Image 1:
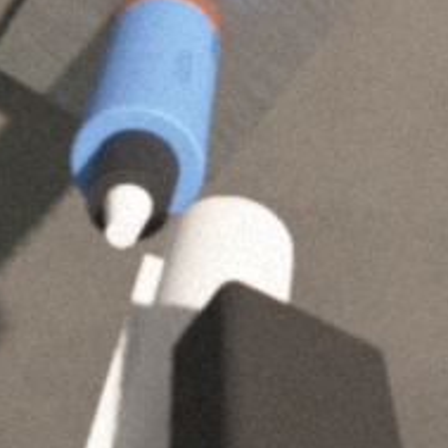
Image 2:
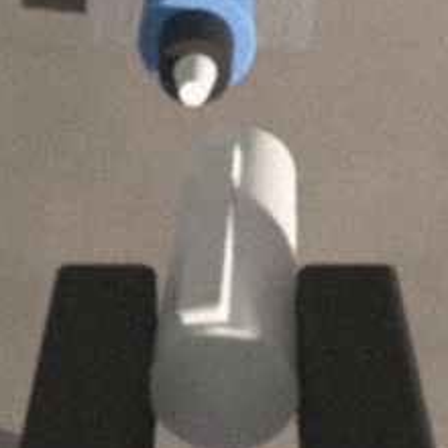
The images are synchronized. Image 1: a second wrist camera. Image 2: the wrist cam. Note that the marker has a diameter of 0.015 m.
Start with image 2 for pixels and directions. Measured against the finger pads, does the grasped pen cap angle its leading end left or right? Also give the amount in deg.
right, 3°

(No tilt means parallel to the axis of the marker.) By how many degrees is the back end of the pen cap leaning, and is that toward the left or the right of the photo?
3°, toward the left.

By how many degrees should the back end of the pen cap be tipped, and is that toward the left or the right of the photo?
3°, toward the right.

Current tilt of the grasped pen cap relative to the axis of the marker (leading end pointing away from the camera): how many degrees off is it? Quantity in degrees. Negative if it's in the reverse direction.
3

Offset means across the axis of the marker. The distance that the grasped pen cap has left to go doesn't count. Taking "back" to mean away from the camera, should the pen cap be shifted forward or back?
forward

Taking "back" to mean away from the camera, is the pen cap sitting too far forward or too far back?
too far back

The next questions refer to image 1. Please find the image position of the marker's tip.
(121, 234)

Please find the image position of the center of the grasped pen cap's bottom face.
(229, 250)

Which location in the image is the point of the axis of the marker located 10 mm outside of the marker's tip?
(112, 272)

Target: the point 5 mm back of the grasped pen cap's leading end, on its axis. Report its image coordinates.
(225, 270)

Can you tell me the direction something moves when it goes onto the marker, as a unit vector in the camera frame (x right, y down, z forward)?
[0.06, -0.40, 0.91]

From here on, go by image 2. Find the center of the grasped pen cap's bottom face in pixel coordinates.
(239, 173)

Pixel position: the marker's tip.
(193, 93)

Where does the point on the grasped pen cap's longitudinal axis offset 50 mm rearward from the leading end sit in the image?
(224, 367)

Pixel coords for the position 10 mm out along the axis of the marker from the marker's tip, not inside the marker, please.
(191, 122)

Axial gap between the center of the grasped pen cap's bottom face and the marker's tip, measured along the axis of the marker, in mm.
2.6 mm

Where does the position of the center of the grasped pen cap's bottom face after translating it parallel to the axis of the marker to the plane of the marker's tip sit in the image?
(239, 165)

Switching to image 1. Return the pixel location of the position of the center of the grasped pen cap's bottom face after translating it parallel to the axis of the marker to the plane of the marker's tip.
(229, 240)
